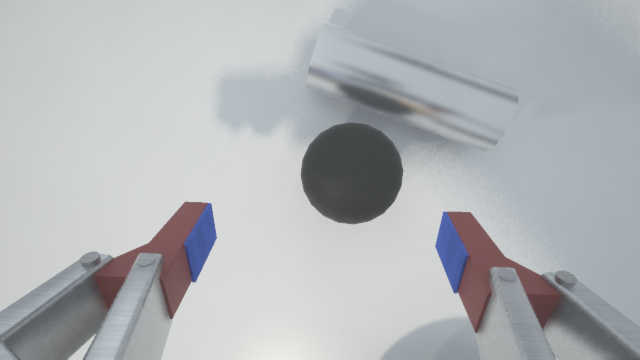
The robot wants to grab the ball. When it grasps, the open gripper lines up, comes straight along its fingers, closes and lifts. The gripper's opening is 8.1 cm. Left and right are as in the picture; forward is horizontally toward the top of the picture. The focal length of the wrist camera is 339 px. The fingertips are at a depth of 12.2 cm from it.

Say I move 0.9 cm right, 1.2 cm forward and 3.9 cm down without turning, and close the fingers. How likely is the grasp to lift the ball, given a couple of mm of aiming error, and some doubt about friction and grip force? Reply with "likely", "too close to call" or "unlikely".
likely

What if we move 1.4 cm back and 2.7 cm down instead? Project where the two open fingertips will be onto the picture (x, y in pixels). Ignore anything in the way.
[234, 245] and [418, 252]

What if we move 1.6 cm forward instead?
[214, 176] and [438, 184]
